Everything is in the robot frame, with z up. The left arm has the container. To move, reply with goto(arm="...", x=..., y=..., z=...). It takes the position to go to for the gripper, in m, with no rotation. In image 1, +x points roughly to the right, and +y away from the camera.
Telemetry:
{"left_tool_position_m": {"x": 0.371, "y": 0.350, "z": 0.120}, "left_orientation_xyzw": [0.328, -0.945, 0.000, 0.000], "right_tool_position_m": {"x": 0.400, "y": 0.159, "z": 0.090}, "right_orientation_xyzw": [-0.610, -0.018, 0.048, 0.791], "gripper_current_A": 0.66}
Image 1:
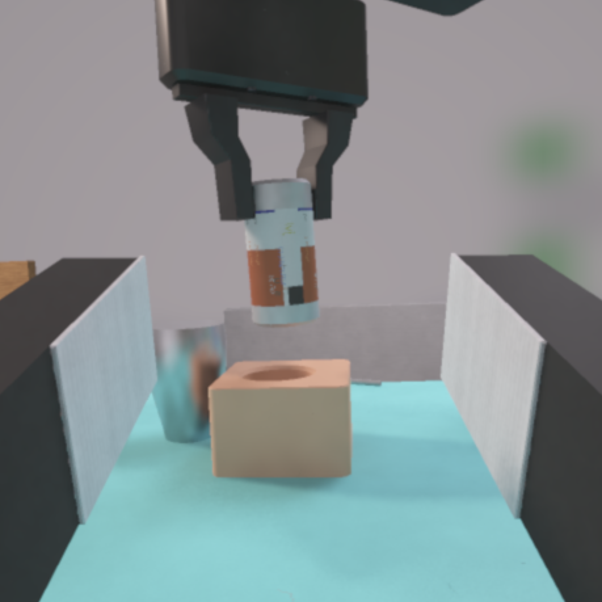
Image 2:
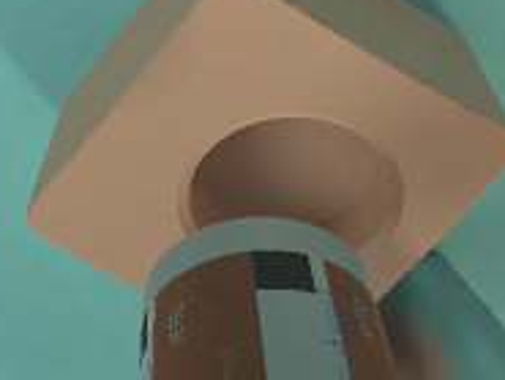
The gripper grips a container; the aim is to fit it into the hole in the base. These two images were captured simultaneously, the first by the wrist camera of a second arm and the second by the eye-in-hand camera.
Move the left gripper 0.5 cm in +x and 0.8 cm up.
goto(arm="left", x=0.376, y=0.350, z=0.128)
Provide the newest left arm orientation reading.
[0.328, -0.945, 0.000, 0.000]
